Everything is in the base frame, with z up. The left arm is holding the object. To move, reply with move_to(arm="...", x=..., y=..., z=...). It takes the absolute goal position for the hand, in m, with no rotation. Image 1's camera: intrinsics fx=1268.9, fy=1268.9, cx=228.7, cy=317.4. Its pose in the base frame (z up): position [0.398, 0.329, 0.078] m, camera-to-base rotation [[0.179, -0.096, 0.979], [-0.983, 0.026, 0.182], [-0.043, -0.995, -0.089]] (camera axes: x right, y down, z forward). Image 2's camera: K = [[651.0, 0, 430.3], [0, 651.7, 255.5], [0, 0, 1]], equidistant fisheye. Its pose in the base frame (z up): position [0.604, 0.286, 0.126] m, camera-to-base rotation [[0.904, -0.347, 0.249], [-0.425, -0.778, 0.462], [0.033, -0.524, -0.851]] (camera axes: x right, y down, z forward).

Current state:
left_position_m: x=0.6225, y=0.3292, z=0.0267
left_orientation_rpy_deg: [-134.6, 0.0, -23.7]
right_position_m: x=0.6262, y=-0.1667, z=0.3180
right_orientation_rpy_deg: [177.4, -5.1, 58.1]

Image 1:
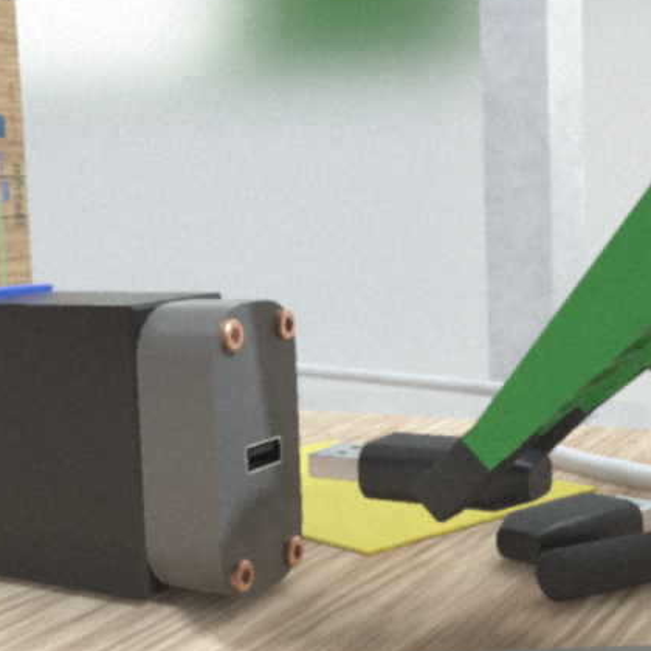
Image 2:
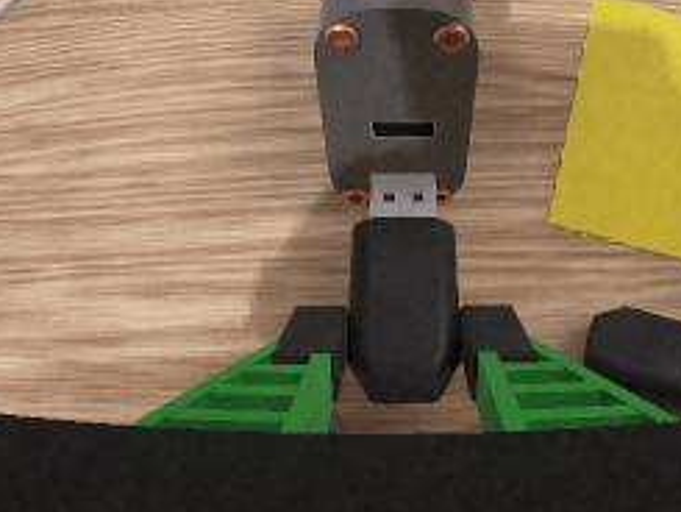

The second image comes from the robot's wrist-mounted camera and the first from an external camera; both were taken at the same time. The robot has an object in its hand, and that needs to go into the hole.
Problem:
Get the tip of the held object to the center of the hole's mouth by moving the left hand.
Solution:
move_to(arm="left", x=0.6279, y=0.3414, z=0.0266)

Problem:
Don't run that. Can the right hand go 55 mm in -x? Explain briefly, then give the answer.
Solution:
Now at x=0.6262, y=-0.1667, z=0.3180
Move by x=-0.0550, y=0.0000, z=0.0000
x: 0.6262 - 0.0550 = 0.5712
y: -0.1667 + 0.0000 = -0.1667
z: 0.3180 + 0.0000 = 0.3180
So: move_to(arm="right", x=0.5712, y=-0.1667, z=0.3180)
